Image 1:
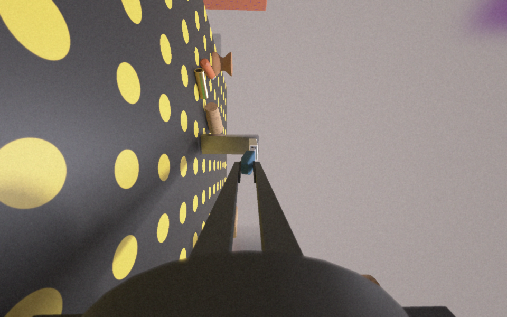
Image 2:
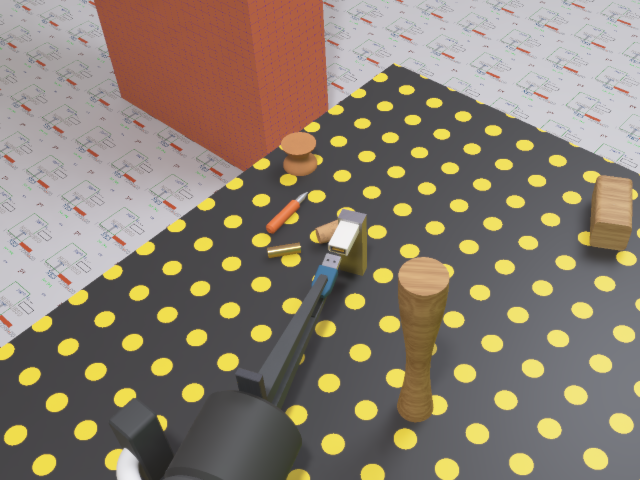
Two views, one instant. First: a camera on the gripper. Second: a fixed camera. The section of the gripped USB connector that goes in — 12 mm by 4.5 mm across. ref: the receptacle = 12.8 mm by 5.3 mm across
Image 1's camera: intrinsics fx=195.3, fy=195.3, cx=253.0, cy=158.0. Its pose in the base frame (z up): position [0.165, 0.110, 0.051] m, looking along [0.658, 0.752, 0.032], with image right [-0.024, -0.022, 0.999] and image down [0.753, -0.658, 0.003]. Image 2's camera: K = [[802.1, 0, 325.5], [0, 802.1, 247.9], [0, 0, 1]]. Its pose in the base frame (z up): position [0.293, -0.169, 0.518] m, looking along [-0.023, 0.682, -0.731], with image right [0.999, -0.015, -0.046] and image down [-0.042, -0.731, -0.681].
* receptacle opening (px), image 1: (253, 152)
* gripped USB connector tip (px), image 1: (253, 154)
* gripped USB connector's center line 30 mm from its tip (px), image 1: (246, 165)
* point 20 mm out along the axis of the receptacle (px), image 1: (254, 159)
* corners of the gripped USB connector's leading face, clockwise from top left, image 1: (250, 148), (255, 148), (255, 160), (250, 160)
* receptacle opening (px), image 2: (337, 250)
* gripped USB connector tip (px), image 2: (334, 256)
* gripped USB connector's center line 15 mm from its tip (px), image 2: (327, 272)
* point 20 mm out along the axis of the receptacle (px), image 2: (328, 268)
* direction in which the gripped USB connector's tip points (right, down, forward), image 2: [0.33, -0.82, 0.46]
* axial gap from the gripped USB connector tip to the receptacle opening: 6.7 mm
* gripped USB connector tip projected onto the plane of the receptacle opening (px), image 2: (337, 250)
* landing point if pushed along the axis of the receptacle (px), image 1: (252, 152)
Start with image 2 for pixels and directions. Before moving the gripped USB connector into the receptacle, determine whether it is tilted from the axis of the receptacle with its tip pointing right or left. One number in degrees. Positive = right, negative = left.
-5
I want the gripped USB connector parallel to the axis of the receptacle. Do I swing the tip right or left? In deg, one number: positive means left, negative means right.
-5
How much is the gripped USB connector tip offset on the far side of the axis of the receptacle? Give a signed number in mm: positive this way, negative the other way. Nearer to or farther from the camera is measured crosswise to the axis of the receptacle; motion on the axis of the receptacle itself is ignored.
0.7
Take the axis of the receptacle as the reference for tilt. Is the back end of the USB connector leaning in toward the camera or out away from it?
away
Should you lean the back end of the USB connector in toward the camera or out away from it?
toward
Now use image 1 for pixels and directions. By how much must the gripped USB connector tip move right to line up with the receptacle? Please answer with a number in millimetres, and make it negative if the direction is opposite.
0.4
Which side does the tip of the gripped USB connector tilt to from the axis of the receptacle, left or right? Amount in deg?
right, 12°
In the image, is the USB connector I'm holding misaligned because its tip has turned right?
Yes
